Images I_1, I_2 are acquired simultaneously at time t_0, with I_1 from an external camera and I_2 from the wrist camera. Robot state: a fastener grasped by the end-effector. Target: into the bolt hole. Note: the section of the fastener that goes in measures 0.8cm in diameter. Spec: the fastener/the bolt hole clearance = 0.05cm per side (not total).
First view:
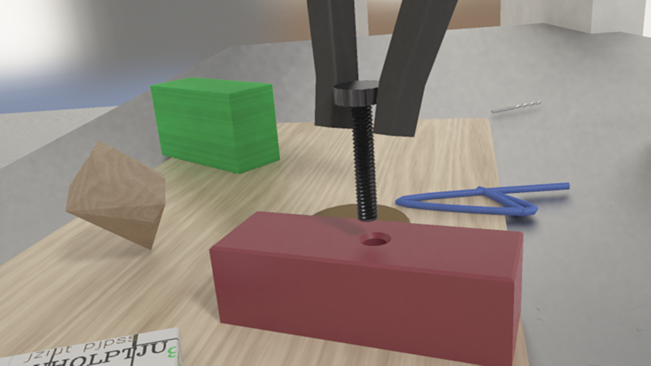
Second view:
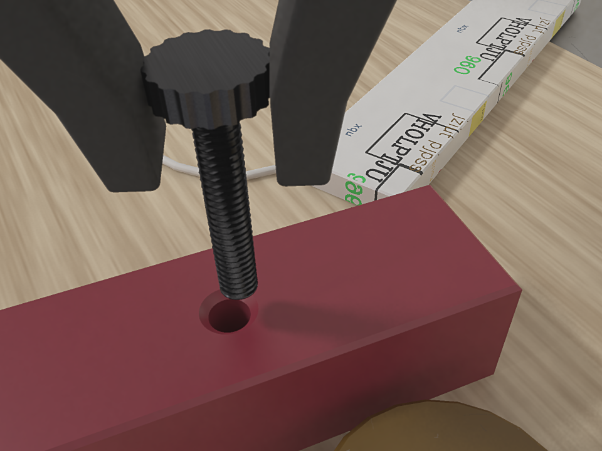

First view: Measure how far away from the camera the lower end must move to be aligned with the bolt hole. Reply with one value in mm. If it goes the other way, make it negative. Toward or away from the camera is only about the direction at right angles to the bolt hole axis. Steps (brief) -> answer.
The first view: lower end at (367, 218), bolt hole at (374, 238)
The second view: lower end at (238, 286), bolt hole at (228, 310)
Let g be the gap along the axis, d the offset away from the first view's camera, and s the offset to the right in the first view
s ≈ -2.1 mm
In the first view it looks 7.9 mm out along the axis: 0.91 g + 0.41 d = 7.9
In the second view it looks 4.4 mm out along the axis: 0.64 g - 0.68 d - 0.37 s = 4.4
Solving: g = 7.8 mm, d = 2.0 mm
Final answer: -2.0
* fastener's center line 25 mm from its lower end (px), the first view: (364, 154)
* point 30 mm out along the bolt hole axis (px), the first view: (370, 163)
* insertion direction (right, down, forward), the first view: [0.08, 0.94, 0.32]
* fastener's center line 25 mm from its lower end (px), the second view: (225, 191)
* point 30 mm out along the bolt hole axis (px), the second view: (210, 203)
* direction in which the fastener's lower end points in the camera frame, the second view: [0.02, 0.73, 0.69]
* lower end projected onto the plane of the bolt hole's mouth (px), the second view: (242, 310)
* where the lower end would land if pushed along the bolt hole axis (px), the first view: (368, 237)

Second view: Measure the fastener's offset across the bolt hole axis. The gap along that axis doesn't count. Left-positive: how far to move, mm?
2.8 mm

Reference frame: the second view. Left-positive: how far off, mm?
-2.8 mm
